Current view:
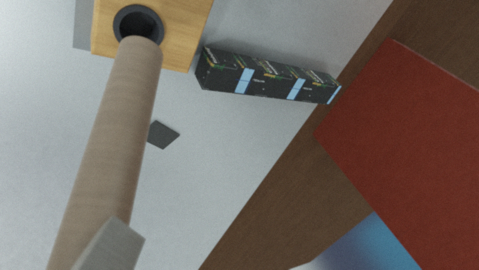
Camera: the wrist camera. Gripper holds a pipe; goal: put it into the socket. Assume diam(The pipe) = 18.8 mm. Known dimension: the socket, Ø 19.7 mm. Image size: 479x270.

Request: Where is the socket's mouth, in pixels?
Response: [139, 31]
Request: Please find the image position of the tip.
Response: [141, 53]
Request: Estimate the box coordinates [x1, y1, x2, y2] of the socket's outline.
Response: [119, 11, 158, 48]
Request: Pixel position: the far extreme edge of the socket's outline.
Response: [144, 48]
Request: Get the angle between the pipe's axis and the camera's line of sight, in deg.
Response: 47 deg
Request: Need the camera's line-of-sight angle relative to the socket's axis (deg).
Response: 24 deg
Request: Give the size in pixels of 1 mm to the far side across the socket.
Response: 1.9
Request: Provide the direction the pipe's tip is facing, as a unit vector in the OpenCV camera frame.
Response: [0.00, -0.88, 0.48]
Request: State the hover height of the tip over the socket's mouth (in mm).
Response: 28.2 mm
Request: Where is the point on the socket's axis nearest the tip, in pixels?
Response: [148, 57]
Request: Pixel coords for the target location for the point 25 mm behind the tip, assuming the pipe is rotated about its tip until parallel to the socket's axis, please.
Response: [150, 84]
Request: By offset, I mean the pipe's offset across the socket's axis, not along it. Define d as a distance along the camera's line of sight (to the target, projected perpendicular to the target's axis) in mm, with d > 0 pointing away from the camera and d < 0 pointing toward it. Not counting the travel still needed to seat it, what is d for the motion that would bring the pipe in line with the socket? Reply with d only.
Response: 2.9
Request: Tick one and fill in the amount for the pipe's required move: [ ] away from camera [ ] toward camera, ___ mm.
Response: Away from camera, 2.9 mm
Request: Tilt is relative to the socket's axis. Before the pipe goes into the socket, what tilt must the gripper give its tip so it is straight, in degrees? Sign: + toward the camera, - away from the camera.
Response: -14°
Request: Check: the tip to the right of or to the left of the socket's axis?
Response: left
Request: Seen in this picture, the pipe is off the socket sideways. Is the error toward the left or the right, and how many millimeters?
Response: Toward the left, 2.0 mm
